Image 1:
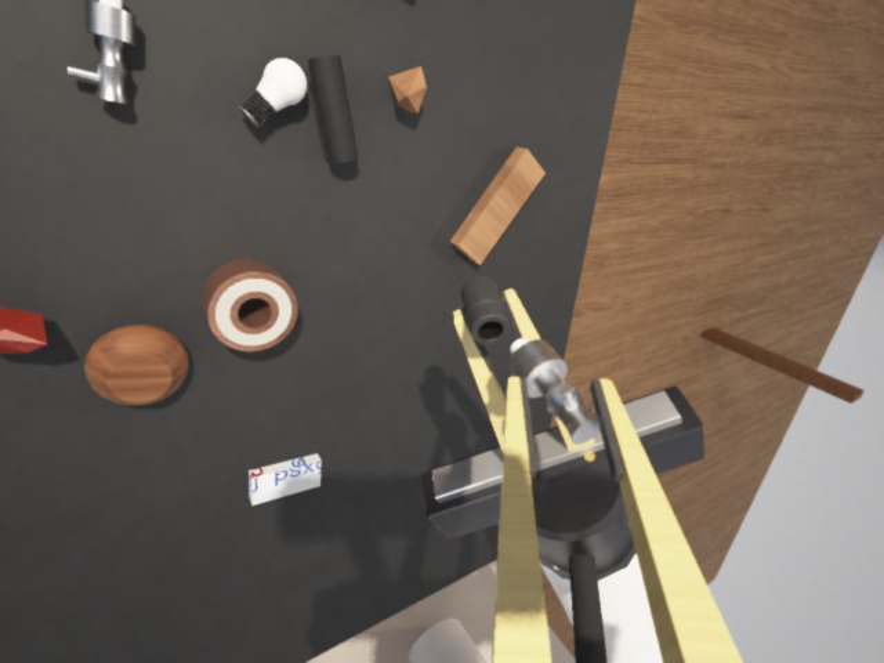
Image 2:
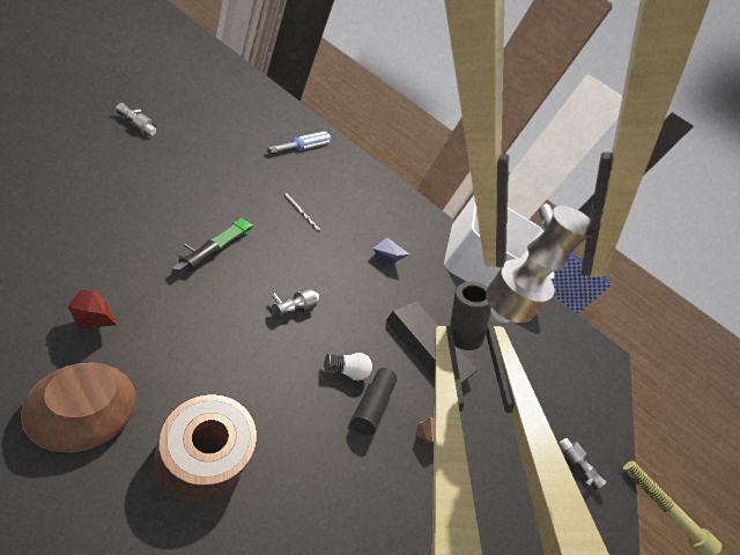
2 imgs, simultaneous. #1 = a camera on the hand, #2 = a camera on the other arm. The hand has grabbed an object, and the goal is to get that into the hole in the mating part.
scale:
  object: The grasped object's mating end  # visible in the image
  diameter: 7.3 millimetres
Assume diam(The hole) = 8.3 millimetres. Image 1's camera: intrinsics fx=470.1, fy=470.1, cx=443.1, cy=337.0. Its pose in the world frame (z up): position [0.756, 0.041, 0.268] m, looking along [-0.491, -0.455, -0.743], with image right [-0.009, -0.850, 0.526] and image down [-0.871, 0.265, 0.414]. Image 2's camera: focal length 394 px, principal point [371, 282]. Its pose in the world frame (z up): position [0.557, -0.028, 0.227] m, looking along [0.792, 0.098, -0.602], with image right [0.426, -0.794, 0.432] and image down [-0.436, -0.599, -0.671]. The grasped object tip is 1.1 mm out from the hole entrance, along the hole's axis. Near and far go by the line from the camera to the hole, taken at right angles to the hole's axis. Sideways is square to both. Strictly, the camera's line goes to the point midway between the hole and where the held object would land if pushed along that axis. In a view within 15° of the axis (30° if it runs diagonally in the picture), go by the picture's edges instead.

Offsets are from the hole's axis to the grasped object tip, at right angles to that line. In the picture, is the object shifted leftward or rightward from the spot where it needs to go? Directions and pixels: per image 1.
It's shifted rightward.
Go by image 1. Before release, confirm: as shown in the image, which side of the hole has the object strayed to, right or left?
Right
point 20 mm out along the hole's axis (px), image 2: [484, 247]
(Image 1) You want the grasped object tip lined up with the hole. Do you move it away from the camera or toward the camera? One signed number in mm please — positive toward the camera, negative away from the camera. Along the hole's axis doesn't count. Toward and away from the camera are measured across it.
10.2
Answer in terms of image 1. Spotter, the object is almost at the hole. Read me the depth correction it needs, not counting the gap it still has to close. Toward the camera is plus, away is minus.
+10.2 mm
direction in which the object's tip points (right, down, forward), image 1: [-0.40, -0.60, 0.69]
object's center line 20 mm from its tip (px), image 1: [550, 385]
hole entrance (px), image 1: [490, 330]
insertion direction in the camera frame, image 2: [0.03, 0.75, 0.66]
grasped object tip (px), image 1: [518, 346]
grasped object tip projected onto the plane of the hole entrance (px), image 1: [518, 344]
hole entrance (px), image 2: [474, 293]
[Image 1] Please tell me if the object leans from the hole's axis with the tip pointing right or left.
left
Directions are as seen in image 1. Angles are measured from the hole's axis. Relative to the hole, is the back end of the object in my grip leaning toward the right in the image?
Yes
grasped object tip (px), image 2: [501, 313]
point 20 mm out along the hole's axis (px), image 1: [503, 373]
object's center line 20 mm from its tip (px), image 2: [533, 272]
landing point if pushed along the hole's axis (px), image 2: [500, 316]
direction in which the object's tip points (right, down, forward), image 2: [-0.23, 0.65, 0.72]
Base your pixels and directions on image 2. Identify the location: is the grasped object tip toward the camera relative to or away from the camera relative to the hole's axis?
toward
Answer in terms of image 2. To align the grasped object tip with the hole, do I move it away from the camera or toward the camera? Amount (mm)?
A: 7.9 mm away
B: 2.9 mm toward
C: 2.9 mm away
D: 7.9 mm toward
A
